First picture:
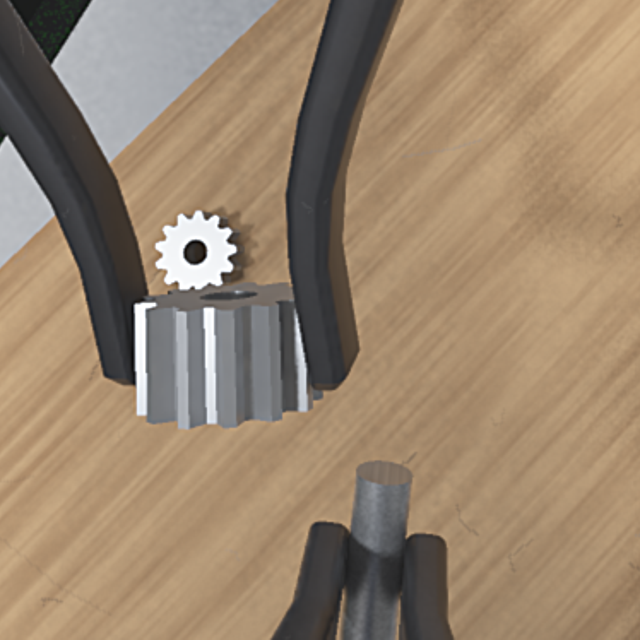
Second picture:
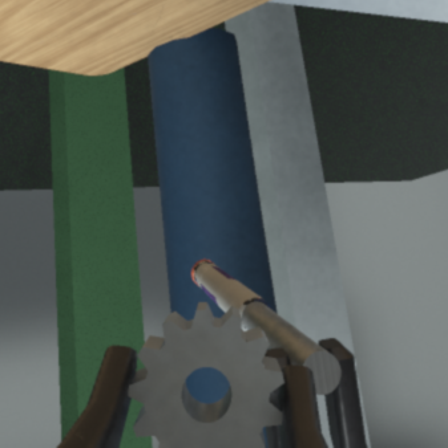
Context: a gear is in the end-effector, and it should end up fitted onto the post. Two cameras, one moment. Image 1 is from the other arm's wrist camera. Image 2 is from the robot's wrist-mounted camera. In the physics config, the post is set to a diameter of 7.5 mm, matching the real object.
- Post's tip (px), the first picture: (384, 472)
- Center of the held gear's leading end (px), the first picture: (231, 402)
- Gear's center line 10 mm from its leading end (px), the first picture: (229, 327)
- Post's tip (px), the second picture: (321, 372)
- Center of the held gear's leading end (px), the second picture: (208, 378)
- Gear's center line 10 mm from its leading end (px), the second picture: (207, 389)
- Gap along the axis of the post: 0.5 cm
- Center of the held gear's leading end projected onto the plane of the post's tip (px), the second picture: (203, 371)
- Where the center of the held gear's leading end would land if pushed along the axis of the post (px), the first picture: (227, 441)

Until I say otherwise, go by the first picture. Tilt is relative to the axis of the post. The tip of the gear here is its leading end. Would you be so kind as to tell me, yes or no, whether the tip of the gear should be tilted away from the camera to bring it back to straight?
Yes

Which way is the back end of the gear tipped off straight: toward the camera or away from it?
The back end is tipped away from the camera.

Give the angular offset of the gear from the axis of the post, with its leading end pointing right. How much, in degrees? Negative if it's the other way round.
8

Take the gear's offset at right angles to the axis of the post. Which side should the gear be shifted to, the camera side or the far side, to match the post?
The camera side, 6 mm.
